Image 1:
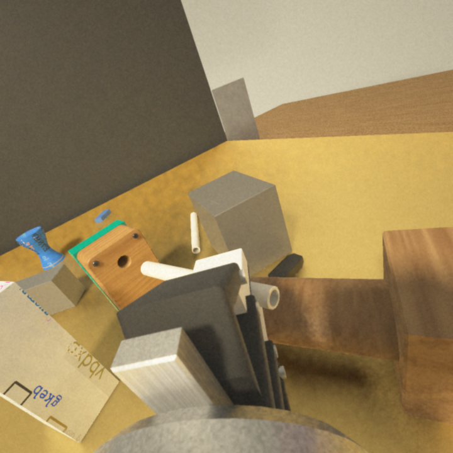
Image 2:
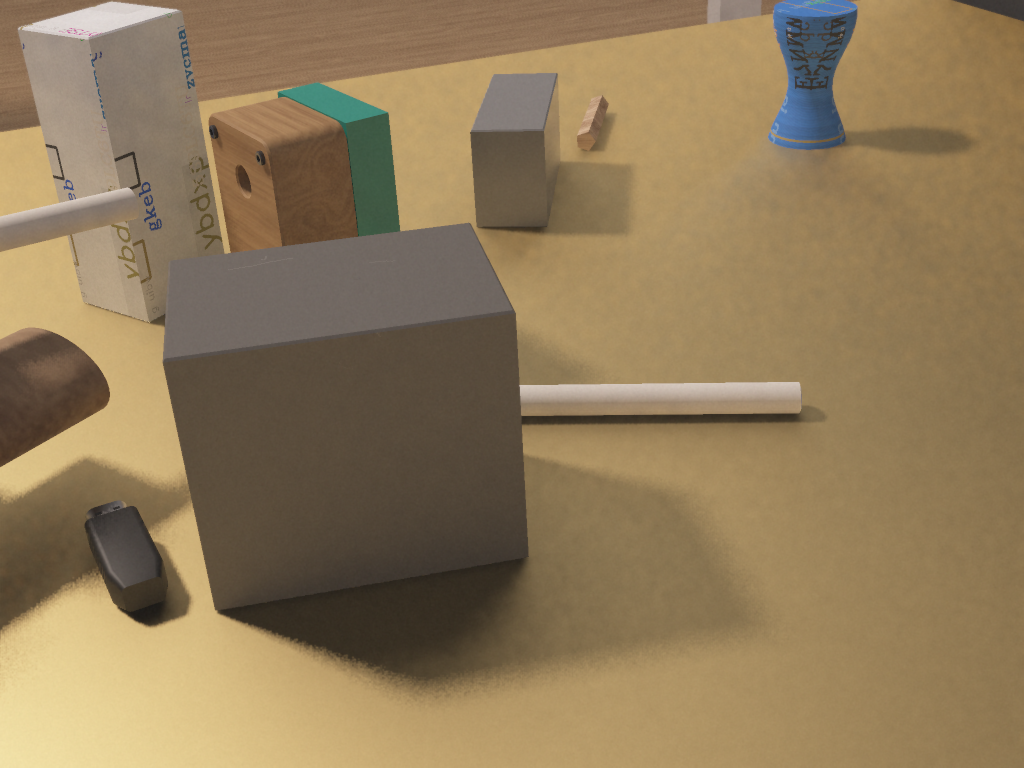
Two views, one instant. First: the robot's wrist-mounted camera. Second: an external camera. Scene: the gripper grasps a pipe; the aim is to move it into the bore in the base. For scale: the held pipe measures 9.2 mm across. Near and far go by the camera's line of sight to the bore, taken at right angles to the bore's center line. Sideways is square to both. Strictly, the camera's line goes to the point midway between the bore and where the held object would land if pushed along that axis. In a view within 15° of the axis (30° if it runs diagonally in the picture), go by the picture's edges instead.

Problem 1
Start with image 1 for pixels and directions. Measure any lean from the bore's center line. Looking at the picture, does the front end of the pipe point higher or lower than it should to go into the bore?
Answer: lower
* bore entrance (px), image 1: [124, 261]
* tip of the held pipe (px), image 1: [147, 268]
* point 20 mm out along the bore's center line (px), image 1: [136, 268]
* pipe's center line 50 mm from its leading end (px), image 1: [198, 280]
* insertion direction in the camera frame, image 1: [-0.70, -0.13, 0.70]
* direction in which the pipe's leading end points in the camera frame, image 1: [-0.75, -0.01, 0.67]
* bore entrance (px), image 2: [243, 181]
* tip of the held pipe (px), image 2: [131, 203]
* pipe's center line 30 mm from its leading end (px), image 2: [30, 227]
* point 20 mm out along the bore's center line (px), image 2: [181, 197]
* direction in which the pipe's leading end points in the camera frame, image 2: [0.74, -0.30, 0.60]
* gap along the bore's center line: 35.9 mm
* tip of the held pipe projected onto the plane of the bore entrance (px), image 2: [245, 173]
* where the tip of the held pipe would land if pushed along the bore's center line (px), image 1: [124, 256]

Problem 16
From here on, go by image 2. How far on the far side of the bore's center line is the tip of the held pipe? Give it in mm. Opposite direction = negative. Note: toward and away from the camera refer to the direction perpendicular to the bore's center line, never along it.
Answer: -3.3

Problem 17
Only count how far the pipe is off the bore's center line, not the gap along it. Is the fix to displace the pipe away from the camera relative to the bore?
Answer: Yes
